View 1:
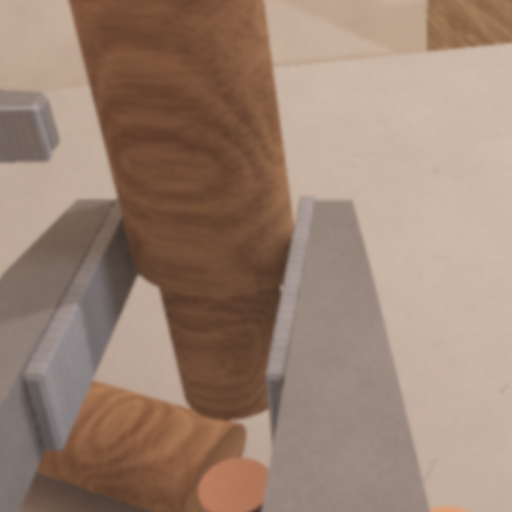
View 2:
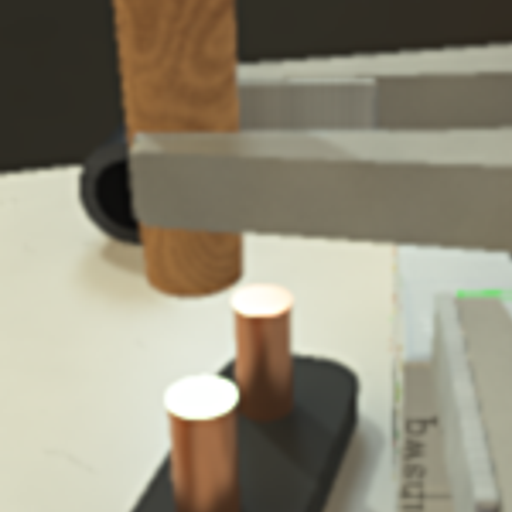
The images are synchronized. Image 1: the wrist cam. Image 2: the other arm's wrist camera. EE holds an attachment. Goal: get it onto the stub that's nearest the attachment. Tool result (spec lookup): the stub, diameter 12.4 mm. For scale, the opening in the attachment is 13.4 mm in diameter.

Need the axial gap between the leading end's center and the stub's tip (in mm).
24 mm
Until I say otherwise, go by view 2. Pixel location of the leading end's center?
[195, 273]
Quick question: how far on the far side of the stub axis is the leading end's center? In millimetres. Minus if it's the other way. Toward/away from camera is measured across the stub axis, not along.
+3
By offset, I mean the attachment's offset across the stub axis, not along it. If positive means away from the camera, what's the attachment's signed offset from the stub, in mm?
+3 mm
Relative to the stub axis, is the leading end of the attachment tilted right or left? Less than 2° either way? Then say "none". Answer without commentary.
none
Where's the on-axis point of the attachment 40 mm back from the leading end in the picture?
[179, 48]
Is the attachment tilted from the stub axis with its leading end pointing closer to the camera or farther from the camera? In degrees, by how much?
farther, 3°
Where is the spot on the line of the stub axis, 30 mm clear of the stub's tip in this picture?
[191, 246]
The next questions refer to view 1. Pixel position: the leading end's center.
[239, 382]
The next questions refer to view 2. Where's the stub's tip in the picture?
[201, 396]
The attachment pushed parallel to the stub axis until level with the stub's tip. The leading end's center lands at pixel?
[202, 388]
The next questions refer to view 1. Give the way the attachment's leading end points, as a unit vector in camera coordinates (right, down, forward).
[0.04, 0.86, 0.50]
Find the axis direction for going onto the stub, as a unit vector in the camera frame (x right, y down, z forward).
[-0.02, 0.86, 0.51]
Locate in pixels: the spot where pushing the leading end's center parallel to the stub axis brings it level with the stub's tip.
[251, 486]
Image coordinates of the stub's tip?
[235, 485]
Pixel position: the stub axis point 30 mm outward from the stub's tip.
[217, 350]
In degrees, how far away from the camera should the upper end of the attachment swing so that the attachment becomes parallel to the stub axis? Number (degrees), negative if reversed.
-1
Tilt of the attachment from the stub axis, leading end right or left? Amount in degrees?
right, 3°
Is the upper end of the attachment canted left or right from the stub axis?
left
